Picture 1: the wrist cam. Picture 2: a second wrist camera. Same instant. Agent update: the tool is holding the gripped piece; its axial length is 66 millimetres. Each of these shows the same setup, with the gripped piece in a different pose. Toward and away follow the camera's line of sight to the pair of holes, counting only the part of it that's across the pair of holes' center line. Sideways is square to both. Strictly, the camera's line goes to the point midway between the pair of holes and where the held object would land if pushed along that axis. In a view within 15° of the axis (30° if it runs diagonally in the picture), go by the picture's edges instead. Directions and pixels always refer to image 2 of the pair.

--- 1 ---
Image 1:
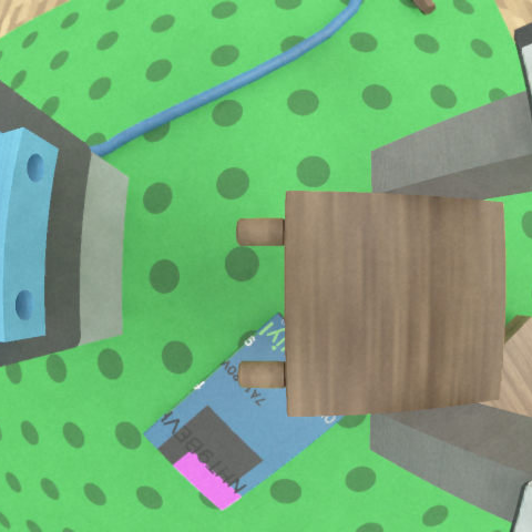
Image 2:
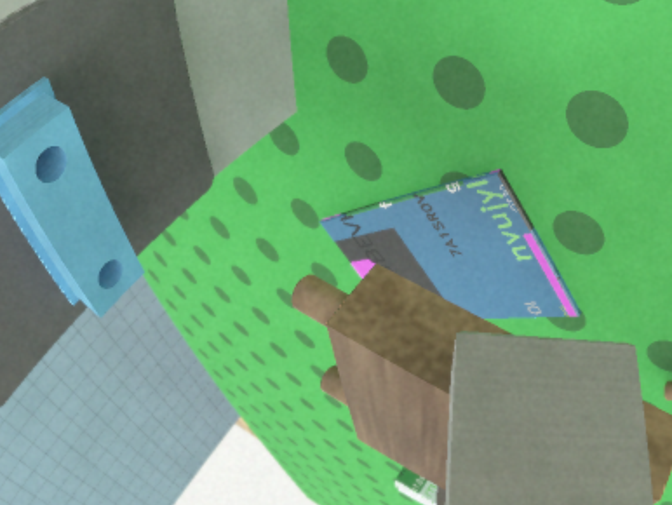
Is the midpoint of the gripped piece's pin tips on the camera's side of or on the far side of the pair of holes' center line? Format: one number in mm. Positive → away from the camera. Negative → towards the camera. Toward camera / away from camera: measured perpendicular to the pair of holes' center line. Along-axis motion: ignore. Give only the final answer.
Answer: 20.0
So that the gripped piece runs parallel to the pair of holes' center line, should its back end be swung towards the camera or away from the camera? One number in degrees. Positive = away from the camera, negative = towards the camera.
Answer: 0
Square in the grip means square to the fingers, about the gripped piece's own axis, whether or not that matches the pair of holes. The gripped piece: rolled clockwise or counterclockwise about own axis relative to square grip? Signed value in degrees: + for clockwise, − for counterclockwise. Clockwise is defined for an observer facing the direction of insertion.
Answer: 0
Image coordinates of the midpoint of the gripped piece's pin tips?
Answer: (315, 339)

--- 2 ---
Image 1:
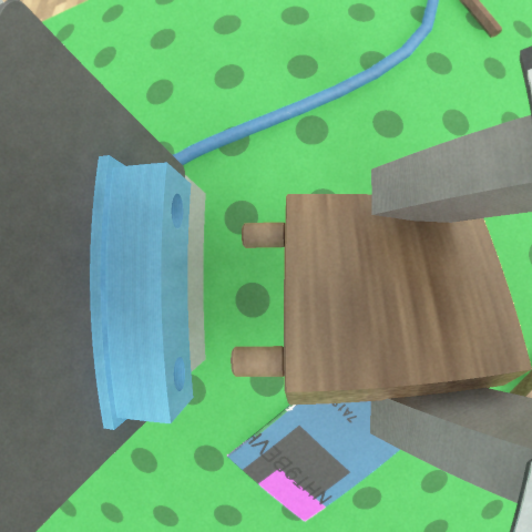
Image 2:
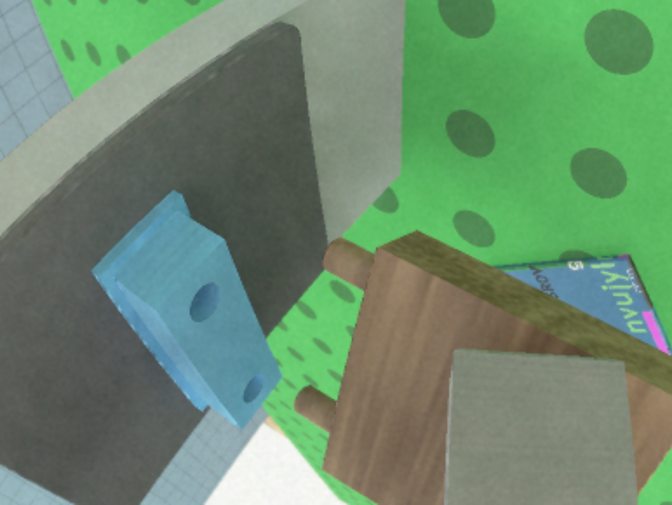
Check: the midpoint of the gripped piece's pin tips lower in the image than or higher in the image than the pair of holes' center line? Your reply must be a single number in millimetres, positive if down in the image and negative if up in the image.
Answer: -12.0
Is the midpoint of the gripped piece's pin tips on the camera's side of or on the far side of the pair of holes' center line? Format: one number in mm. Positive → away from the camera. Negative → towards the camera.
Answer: 4.1
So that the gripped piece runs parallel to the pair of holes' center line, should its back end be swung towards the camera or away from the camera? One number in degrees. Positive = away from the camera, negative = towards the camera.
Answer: 1
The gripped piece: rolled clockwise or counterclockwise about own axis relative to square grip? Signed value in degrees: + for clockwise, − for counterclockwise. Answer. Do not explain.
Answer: 31
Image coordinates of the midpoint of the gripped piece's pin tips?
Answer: (314, 330)

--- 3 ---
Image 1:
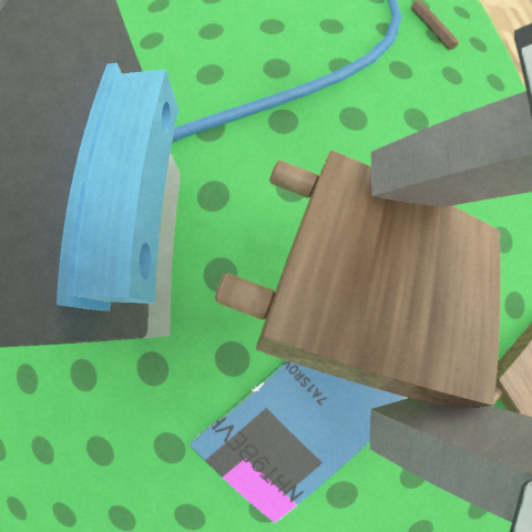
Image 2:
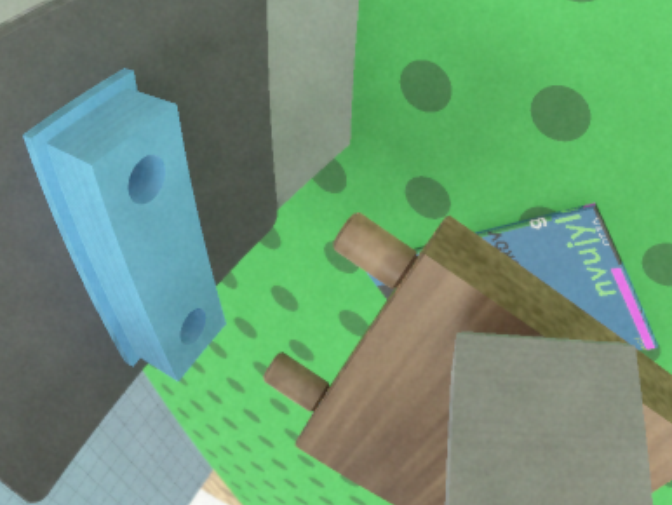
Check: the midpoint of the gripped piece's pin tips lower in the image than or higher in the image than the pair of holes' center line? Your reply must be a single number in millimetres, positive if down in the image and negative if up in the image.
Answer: -3.5
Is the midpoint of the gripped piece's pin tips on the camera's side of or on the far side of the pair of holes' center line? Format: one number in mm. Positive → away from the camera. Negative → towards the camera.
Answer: 9.6
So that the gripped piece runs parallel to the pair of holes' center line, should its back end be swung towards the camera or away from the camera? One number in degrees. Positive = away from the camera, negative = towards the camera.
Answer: -18
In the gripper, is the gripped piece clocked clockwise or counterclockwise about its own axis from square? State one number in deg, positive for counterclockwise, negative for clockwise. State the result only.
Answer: -25
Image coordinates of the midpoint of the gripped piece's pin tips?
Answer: (301, 304)

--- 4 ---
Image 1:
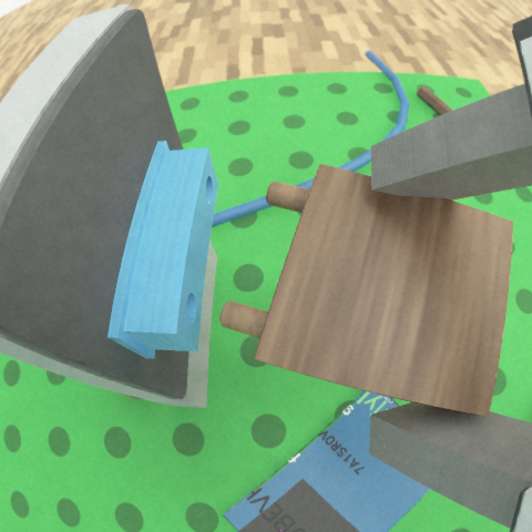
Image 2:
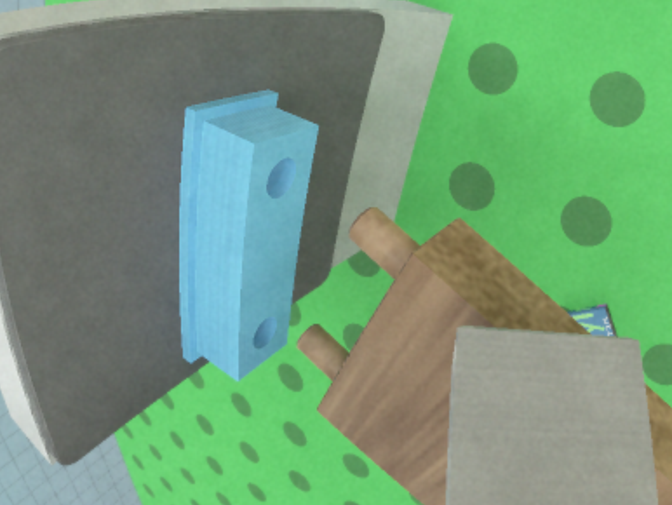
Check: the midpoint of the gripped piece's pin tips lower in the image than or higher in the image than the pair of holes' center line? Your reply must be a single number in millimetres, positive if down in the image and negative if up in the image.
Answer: -1.8
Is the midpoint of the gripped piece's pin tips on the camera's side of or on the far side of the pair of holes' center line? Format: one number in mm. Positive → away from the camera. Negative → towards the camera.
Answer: 2.2
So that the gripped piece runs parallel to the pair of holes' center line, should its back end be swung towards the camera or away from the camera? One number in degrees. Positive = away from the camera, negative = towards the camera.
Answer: -11
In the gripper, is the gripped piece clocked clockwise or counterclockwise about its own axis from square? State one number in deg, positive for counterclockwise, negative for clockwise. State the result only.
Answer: -18
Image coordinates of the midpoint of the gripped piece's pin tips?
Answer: (329, 284)

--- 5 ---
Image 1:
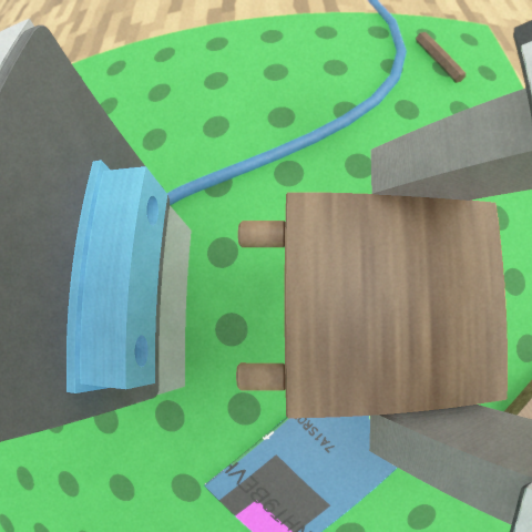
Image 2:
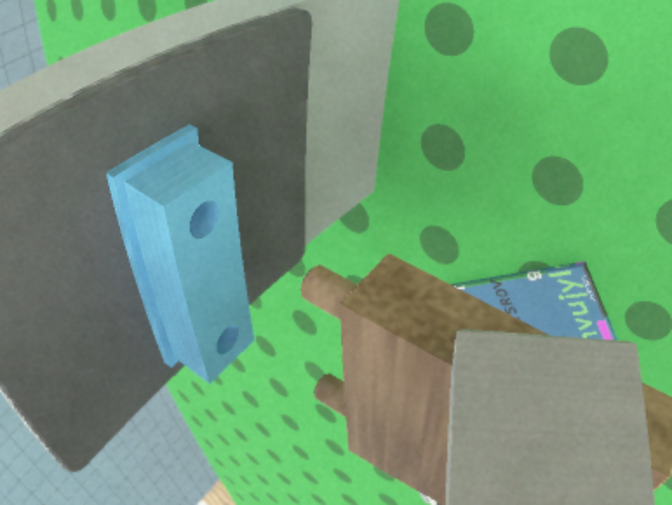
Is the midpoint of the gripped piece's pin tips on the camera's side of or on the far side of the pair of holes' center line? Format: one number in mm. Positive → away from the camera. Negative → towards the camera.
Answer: 7.1
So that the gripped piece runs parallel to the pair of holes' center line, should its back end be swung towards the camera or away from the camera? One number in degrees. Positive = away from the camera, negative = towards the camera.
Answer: 0
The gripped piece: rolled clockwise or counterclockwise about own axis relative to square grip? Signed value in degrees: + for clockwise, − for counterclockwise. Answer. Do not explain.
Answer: 8
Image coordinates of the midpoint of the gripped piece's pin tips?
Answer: (315, 339)

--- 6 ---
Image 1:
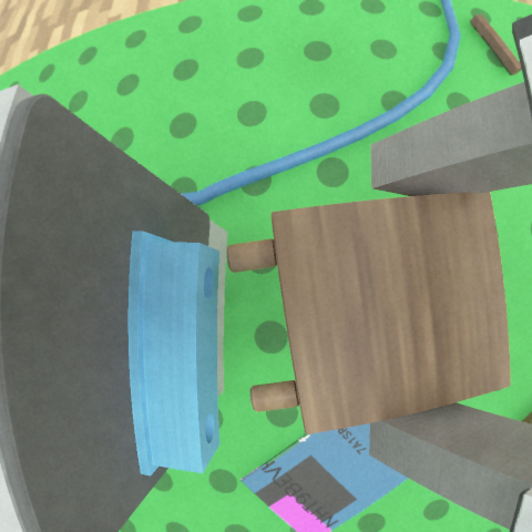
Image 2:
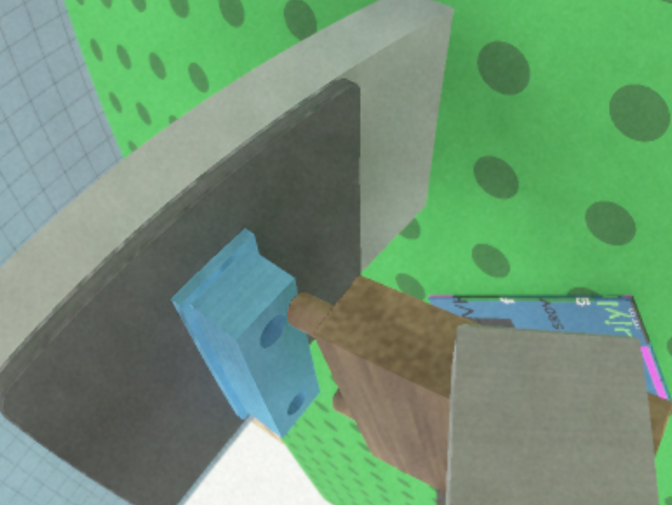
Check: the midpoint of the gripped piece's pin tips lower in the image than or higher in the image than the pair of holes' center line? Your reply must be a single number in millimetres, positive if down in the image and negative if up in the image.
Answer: -6.6
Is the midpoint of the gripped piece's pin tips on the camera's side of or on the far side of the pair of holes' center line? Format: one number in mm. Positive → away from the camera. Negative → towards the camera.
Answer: -4.3
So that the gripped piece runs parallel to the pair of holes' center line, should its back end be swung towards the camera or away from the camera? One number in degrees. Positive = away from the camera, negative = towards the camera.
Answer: 9
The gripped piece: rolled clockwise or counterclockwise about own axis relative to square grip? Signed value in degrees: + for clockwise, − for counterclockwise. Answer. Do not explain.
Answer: 0
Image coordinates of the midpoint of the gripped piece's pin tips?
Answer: (320, 357)
